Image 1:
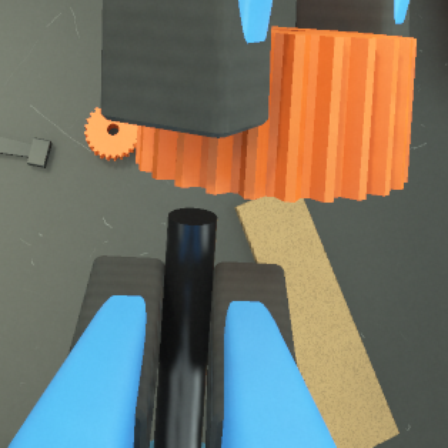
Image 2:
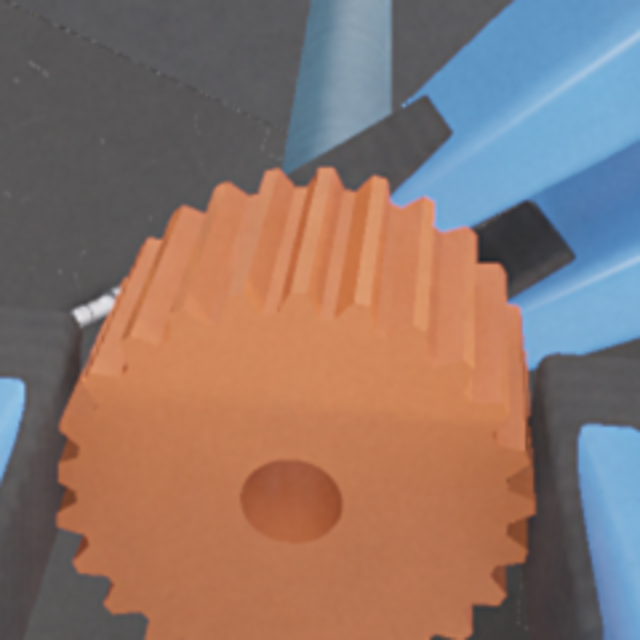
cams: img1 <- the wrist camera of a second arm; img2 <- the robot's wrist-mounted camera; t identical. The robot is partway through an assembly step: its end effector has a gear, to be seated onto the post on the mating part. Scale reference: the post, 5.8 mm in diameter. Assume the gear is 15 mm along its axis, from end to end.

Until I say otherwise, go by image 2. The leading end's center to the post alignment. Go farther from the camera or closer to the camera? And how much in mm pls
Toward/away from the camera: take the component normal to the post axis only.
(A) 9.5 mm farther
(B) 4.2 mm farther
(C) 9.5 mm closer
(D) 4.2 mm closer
A
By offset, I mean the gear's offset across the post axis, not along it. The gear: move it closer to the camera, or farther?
Farther
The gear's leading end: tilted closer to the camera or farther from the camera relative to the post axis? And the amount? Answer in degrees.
2° closer
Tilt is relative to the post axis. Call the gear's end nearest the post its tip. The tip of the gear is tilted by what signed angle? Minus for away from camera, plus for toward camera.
+2°
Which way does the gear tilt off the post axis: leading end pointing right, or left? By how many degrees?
3° right
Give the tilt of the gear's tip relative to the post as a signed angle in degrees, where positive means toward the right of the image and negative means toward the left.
+3°
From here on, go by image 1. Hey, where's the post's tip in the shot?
(192, 216)
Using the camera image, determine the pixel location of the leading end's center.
(270, 166)
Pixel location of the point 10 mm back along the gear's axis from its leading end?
(276, 75)
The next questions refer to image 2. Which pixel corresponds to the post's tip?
(317, 401)
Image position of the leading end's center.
(319, 352)
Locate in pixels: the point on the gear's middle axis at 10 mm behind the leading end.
(301, 446)
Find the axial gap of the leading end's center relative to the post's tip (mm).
7.9
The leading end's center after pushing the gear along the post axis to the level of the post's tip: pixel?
(324, 293)
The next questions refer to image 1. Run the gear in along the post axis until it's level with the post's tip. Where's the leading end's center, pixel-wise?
(265, 236)
